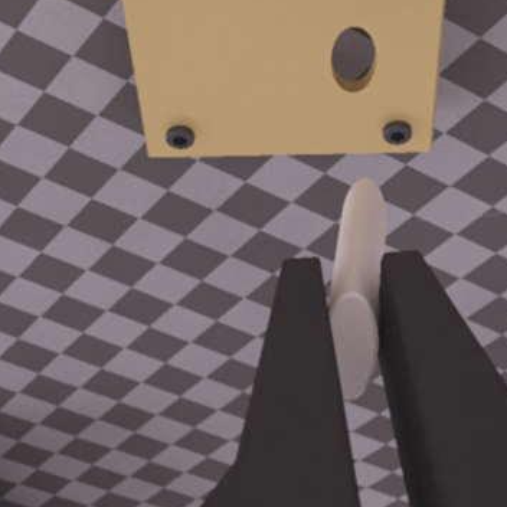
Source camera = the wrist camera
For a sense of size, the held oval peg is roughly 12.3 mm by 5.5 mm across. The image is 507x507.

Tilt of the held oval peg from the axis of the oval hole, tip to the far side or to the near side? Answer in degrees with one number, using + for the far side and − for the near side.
29
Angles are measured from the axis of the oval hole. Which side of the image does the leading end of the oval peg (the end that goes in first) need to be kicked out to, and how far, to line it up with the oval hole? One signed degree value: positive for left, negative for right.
4°
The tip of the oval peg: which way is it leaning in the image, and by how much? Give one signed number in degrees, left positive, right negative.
-4°
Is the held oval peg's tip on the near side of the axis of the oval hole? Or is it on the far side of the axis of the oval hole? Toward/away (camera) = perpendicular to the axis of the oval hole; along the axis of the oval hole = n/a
far side
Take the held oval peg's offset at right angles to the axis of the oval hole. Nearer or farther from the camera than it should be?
farther
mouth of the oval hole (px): (353, 60)
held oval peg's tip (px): (363, 222)
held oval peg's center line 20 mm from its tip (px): (355, 294)
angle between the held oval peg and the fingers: 22°
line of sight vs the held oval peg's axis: 23°
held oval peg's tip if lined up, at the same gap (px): (363, 218)
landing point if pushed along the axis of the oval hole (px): (353, 64)
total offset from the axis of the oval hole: 1 mm
